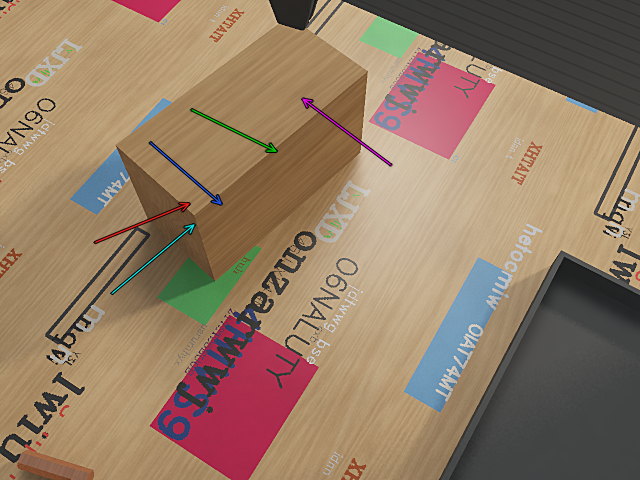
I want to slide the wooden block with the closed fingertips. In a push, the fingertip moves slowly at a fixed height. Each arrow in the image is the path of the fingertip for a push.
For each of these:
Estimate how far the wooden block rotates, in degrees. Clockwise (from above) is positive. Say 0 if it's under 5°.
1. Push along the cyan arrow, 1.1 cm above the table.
0
